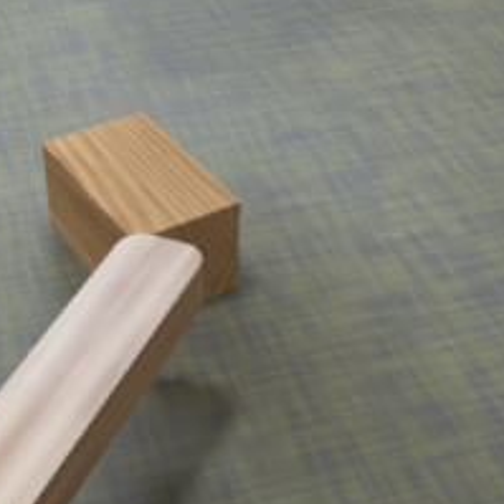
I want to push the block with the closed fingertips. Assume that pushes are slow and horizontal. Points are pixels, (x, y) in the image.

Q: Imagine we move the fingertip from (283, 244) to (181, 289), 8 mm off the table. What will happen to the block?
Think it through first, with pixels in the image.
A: In the image, it goes mostly left.
The center of mass is at (139, 213). Projected to the push's height, it's at (140, 232).
The push's line passes below the center of mass.
Pushing left, below the center of mass, turns it clockwise.
Answer: It slides, and turns clockwise by about 35° (seen from above).
